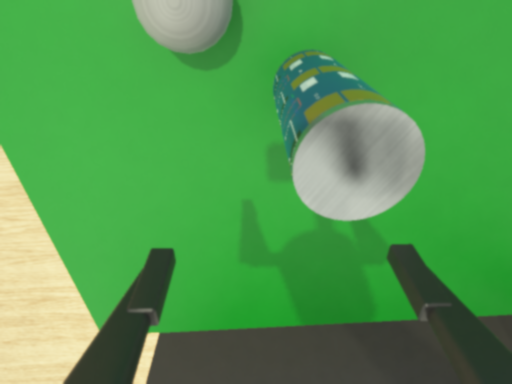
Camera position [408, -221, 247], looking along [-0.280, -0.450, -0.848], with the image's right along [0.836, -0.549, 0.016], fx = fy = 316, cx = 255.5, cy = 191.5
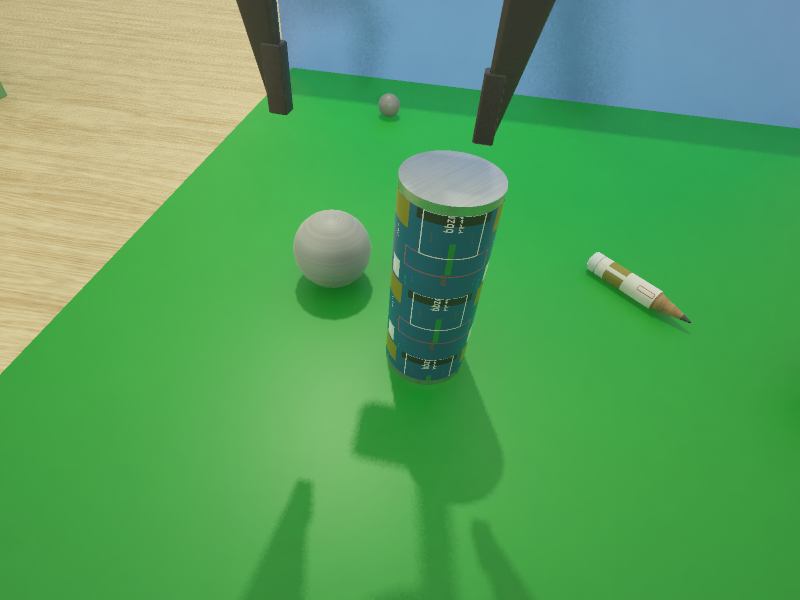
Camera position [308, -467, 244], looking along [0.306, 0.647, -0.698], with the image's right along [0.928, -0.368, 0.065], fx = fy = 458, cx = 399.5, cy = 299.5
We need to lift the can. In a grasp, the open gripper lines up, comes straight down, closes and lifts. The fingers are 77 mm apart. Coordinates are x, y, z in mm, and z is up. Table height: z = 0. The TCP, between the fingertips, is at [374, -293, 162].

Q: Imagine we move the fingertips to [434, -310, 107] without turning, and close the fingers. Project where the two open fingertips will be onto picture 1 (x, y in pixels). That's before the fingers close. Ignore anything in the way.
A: [317, 143] and [476, 140]

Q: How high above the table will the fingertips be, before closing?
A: 107 mm

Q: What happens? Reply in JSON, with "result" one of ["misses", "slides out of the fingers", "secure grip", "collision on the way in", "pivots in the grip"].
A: {"result": "collision on the way in"}

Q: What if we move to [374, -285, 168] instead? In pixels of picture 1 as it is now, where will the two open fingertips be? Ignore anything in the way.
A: [155, 252] and [385, 248]

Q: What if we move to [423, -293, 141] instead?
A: [286, 160] and [490, 157]

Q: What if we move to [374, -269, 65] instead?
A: [180, 113] and [311, 112]

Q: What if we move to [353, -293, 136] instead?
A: [151, 233] and [322, 230]

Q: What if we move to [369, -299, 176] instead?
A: [169, 300] and [397, 296]

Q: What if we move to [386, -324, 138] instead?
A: [250, 247] and [417, 244]

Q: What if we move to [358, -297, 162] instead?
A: [149, 278] and [351, 274]

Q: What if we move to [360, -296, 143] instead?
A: [163, 242] and [342, 238]
